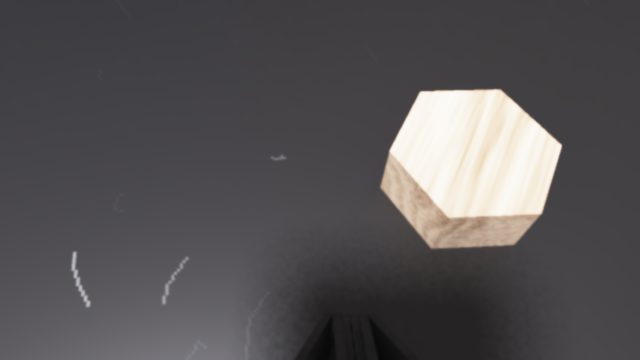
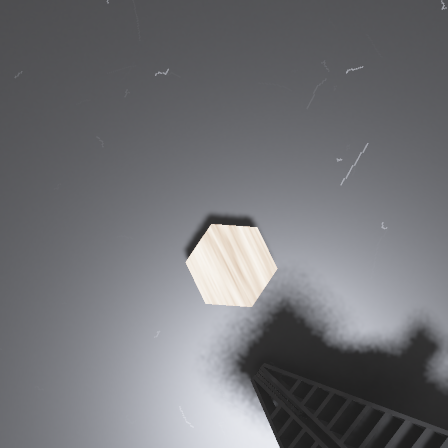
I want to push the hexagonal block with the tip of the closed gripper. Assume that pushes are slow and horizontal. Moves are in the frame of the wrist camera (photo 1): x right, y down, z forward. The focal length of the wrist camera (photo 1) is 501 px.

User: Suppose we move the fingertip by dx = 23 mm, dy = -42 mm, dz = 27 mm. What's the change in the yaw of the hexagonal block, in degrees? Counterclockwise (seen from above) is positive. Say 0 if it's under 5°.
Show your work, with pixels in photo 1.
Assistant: The push goes from (348, 332) to (425, 150).
In photo 1, it goes mostly up.
The center of mass is at (466, 167).
The push's line passes left of the center of mass.
Pushing up, left of the center of mass, turns it clockwise.
Answer: -19

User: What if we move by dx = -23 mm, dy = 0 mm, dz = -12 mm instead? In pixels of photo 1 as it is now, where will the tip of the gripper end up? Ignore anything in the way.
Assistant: (238, 350)

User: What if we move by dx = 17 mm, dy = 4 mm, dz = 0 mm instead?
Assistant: (426, 350)
